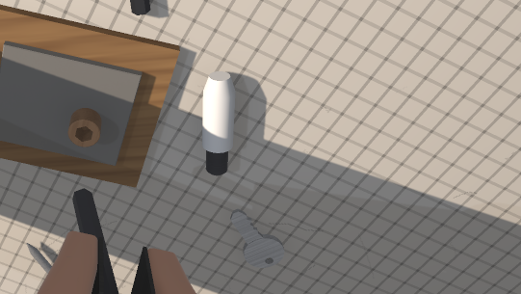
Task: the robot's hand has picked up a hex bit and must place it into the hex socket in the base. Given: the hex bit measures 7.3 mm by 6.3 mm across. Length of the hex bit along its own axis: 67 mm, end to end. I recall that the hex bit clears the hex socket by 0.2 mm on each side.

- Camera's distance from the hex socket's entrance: 25.0 cm
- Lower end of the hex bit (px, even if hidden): x=81, y=195
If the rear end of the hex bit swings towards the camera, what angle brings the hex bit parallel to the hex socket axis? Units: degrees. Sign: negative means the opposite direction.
1
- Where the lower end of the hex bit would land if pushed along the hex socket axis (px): x=90, y=135
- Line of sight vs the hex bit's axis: 42°
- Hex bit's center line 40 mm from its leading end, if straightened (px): x=69, y=279
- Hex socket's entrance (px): x=84, y=134
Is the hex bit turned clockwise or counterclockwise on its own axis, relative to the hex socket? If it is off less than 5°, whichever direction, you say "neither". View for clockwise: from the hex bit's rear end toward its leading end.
neither
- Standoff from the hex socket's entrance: 0.0387 m
